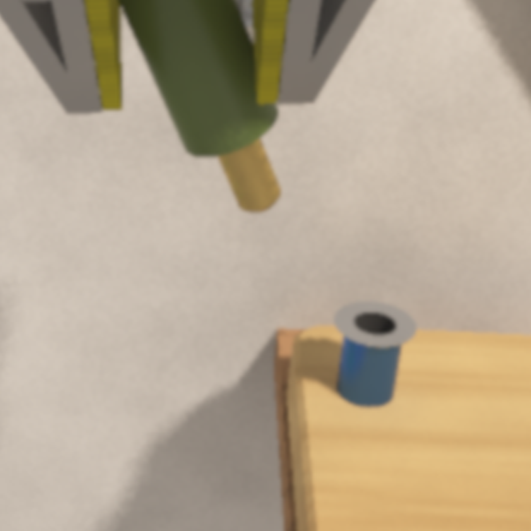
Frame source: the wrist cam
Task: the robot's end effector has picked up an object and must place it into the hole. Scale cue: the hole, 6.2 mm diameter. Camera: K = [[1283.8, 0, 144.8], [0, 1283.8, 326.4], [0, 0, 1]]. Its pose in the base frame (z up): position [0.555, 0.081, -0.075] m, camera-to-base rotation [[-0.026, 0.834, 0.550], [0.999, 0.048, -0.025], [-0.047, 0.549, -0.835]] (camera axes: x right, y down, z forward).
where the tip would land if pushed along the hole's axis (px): (245, 396)
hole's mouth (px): (375, 323)
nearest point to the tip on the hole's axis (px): (402, 141)
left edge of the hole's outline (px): (353, 321)

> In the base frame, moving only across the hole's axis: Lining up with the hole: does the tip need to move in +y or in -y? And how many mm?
+y, 19.1 mm

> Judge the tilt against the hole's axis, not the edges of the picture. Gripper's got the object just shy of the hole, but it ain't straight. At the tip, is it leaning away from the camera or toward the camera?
Away

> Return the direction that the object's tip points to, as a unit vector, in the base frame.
[0.91, 0.40, -0.07]

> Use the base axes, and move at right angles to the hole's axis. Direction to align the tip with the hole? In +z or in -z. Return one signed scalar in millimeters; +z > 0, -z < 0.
-19.2

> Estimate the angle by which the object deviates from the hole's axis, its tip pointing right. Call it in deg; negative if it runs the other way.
23

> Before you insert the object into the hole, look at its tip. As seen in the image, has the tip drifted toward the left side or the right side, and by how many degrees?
The right side, 23 degrees
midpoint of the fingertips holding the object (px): (187, 57)

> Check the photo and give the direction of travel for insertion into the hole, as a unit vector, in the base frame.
[1.00, 0.00, 0.00]

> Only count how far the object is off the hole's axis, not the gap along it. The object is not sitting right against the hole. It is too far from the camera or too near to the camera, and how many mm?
Too near to the camera, by 21.5 mm.

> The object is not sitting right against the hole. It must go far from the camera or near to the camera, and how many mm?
Far from the camera, by 21.5 mm.
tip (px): (262, 203)
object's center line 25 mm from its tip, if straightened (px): (279, 1)
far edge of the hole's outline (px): (375, 312)
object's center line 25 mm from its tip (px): (186, 21)
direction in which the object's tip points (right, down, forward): [0.38, 0.74, 0.55]
